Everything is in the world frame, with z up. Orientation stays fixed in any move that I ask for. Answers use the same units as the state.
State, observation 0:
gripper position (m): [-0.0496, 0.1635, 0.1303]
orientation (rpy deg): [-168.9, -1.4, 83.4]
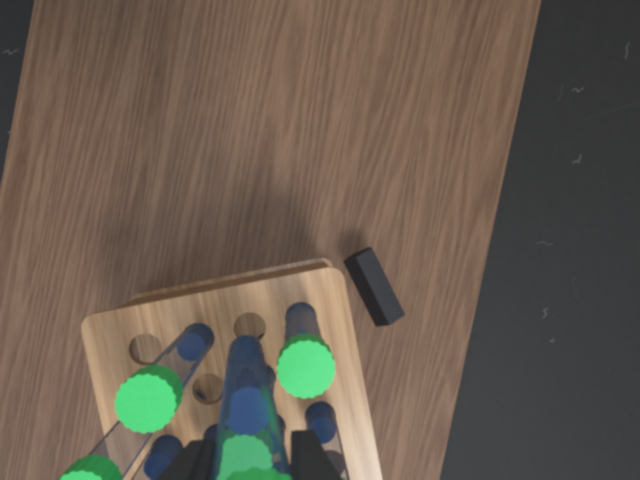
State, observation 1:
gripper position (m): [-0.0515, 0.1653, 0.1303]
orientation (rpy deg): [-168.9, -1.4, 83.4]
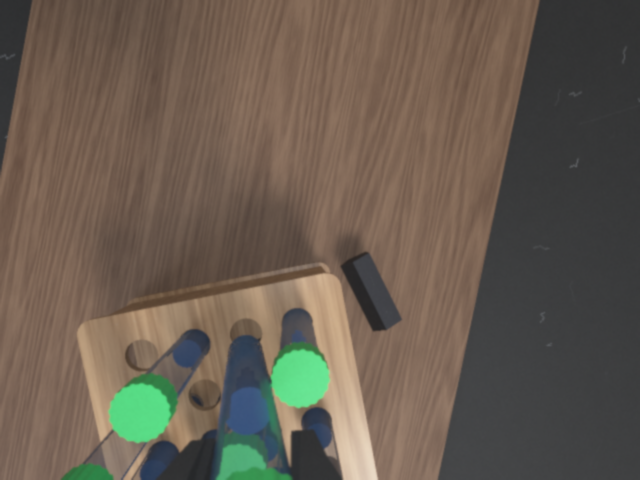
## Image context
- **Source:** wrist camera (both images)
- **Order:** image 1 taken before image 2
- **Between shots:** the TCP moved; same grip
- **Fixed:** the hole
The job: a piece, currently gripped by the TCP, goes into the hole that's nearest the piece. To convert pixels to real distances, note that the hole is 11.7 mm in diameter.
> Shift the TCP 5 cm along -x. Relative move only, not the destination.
[-0.0500, 0.0000, 0.0000]
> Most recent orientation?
[-168.9, -1.4, 83.4]
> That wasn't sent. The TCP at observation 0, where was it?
[-0.0496, 0.1635, 0.1303]
